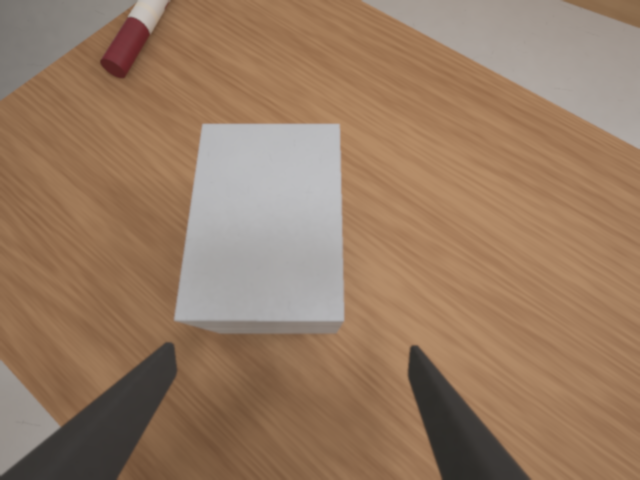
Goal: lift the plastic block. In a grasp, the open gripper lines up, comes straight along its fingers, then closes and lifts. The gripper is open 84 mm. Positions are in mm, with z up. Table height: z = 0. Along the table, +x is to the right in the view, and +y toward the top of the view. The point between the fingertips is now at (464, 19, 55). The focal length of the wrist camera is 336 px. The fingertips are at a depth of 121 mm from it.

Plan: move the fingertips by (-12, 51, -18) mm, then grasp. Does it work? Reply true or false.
true

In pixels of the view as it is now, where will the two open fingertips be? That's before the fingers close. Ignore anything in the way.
(181, 241) and (363, 243)

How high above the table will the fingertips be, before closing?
37 mm

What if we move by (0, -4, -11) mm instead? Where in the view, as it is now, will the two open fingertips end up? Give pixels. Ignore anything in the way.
(185, 368) and (402, 371)

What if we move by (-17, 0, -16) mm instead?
(149, 358) and (355, 360)

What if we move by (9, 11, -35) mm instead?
(227, 333) and (406, 335)

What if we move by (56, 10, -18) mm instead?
(329, 334) and (528, 336)

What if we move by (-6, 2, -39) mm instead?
(197, 353) and (375, 355)

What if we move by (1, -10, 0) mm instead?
(175, 387) and (414, 390)
